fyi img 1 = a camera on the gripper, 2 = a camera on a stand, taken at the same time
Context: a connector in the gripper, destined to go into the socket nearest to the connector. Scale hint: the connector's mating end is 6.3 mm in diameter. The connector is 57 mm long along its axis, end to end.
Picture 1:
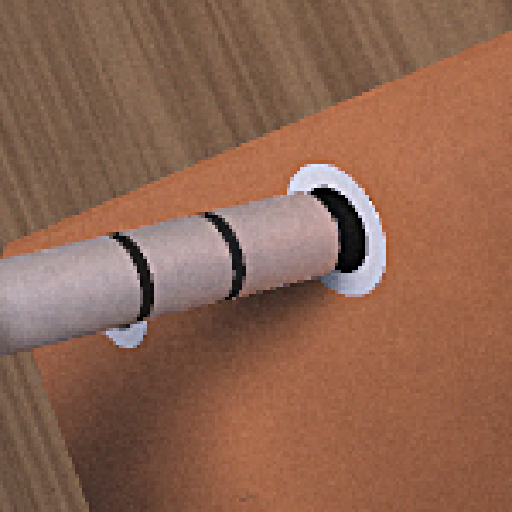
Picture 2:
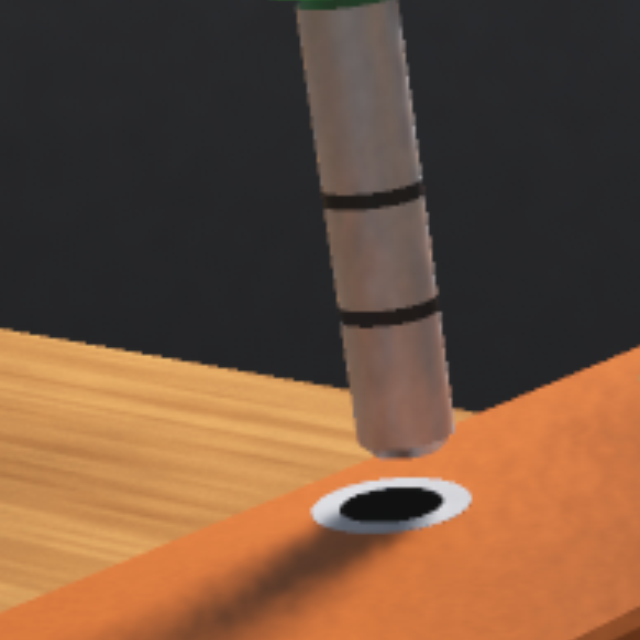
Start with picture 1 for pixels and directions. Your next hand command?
Tilt the connector's rear end 4° toward the bottom of the picture, pivoting on its tip. Move the connector 2.2 mm further from the camera. Then slide it straight in.
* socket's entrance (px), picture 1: (334, 229)
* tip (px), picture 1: (318, 231)
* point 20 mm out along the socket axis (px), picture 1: (111, 302)
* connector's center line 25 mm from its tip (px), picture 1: (20, 302)
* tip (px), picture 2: (408, 449)
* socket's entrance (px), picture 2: (391, 505)
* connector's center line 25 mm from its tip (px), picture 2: (355, 65)
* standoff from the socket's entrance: 3.1 mm
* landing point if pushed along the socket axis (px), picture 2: (412, 494)
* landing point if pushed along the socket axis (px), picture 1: (351, 220)
